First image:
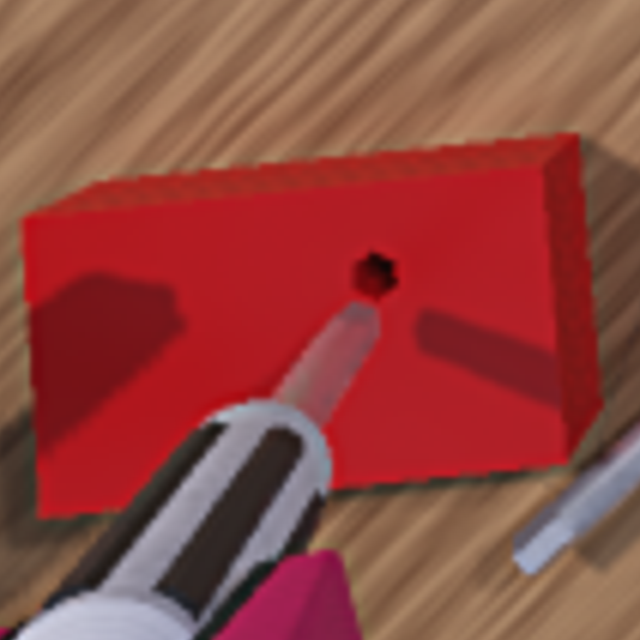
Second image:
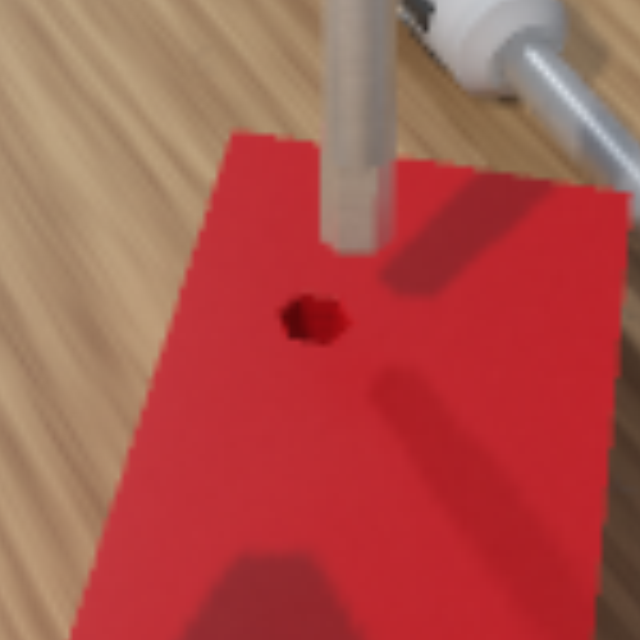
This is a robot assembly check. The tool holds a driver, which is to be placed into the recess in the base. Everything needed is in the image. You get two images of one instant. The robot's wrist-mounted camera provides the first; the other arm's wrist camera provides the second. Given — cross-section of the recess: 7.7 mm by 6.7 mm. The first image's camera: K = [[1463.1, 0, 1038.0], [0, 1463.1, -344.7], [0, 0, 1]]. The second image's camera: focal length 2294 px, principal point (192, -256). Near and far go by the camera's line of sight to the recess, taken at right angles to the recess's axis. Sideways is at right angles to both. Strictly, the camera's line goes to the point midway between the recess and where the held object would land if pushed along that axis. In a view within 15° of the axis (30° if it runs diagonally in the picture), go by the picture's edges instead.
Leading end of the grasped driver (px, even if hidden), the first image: (356, 326)
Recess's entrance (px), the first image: (374, 277)
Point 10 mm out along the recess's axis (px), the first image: (343, 303)
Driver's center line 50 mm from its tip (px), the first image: (268, 454)
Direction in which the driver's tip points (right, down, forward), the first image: [-0.24, 0.15, 0.96]
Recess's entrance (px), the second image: (314, 317)
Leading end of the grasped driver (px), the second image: (356, 242)
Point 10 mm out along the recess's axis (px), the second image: (318, 245)
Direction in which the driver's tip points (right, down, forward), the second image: [0.00, 0.96, 0.26]
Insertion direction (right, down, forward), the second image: [-0.02, 0.86, 0.51]
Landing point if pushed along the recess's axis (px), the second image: (351, 312)
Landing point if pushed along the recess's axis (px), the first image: (386, 300)
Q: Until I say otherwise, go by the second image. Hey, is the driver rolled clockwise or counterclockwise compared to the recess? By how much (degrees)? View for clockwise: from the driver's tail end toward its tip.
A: Hard to tell from this view: somewhere between 2.0° counterclockwise and 31.0° counterclockwise. A closer look or another angle would help.
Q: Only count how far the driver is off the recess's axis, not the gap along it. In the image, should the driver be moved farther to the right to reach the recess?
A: No
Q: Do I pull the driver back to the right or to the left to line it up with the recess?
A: left
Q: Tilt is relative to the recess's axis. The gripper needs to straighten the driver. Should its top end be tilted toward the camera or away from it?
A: toward
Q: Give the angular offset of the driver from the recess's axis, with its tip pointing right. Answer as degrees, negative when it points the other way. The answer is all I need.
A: 2.6
